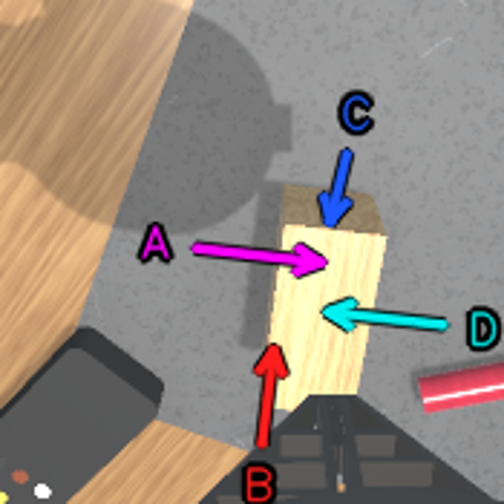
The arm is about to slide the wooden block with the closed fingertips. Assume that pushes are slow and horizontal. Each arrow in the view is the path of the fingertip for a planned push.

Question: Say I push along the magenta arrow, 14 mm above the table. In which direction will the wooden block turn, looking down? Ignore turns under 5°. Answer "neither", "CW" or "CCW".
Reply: CW
